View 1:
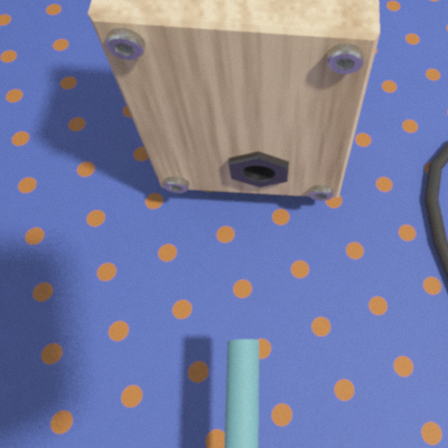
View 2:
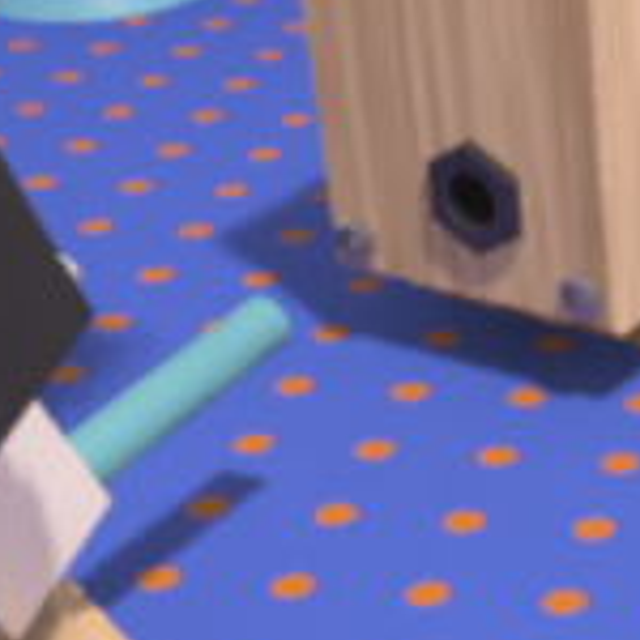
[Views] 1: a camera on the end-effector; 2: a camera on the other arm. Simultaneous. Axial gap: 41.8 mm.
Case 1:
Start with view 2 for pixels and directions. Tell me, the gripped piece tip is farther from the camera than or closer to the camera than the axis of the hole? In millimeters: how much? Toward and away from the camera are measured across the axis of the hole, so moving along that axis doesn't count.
farther, 0.5 mm
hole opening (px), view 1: (258, 173)
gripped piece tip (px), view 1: (243, 341)
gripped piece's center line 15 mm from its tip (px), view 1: (241, 414)
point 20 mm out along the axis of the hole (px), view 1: (252, 247)
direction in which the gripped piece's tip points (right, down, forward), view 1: [-0.03, -0.92, 0.40]
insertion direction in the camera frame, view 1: [0.03, -0.88, 0.47]
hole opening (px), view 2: (469, 201)
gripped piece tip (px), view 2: (267, 321)
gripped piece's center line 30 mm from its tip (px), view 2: (108, 443)
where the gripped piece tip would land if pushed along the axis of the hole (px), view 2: (469, 206)
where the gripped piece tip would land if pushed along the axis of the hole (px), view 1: (258, 175)
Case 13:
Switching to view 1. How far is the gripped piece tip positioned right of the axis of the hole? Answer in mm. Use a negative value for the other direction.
-0.1
